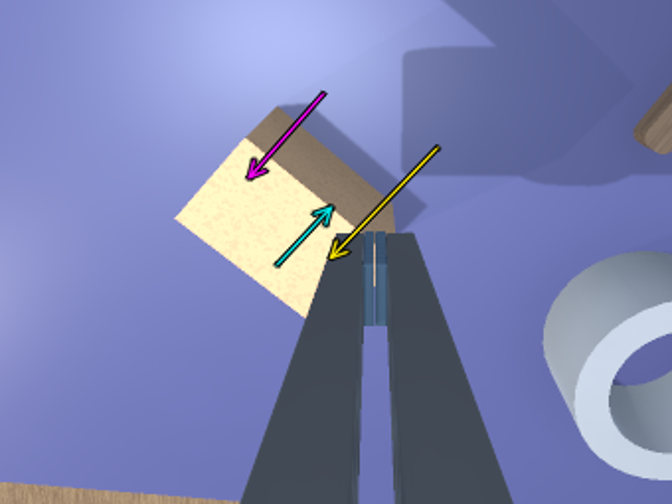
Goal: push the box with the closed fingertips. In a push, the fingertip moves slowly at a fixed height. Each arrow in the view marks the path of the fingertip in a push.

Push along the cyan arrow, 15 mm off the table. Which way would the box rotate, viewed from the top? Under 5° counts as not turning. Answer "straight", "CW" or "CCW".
CCW
